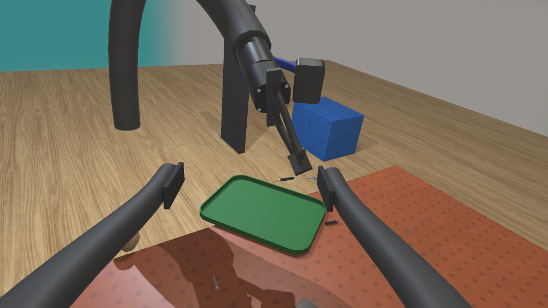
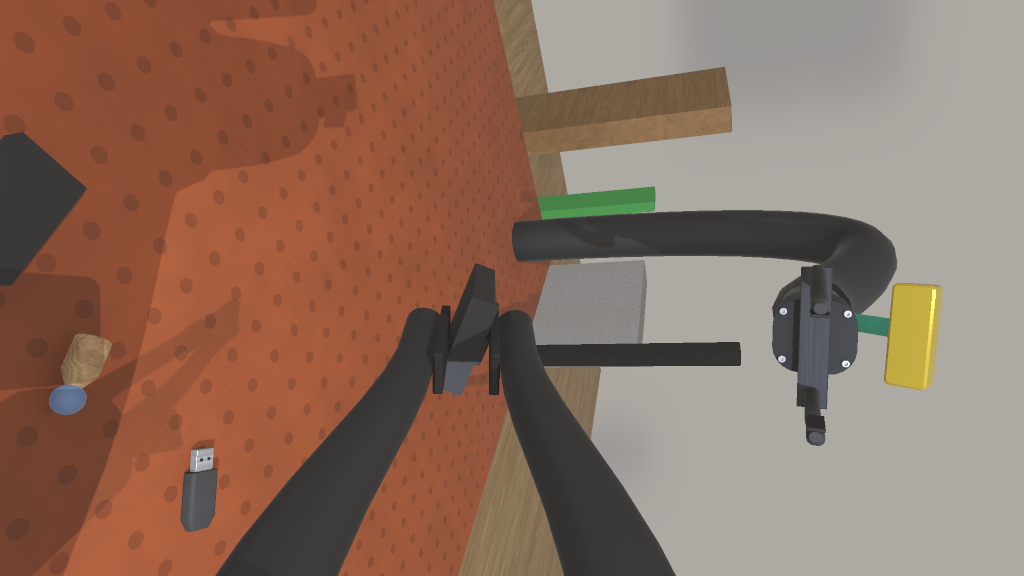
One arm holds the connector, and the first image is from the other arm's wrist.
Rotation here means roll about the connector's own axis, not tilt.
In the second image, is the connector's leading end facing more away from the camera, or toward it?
Away
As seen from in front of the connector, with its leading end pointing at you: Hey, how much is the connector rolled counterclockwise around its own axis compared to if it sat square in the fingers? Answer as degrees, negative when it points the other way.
20
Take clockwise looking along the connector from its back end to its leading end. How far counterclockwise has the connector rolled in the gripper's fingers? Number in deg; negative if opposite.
-20
